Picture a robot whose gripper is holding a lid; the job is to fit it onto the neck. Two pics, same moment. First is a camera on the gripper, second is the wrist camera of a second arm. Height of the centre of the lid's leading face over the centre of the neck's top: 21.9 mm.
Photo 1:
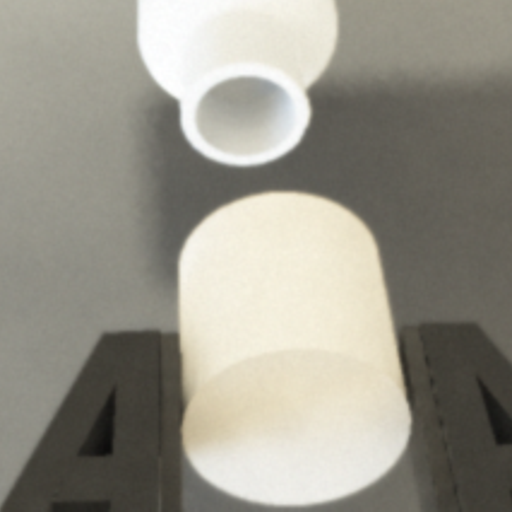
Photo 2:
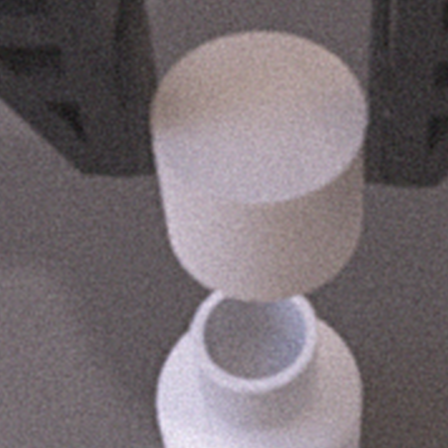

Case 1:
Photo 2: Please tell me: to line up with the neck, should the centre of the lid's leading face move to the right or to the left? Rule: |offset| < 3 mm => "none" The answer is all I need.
none
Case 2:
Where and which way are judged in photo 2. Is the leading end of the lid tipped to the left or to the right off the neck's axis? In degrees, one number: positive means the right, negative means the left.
0
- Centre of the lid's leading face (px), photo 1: (278, 266)
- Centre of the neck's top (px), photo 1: (245, 116)
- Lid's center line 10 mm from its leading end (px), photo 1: (288, 357)
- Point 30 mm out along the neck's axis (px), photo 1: (265, 346)
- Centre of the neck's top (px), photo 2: (254, 332)
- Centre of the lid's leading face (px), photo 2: (265, 218)
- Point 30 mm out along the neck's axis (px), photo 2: (241, 178)
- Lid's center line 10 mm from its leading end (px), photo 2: (261, 159)
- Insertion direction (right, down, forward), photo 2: [-0.03, 0.57, 0.82]
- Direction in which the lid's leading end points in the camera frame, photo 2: [-0.03, 0.57, 0.82]
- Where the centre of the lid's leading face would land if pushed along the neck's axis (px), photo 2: (272, 326)
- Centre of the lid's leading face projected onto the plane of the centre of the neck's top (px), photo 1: (262, 110)
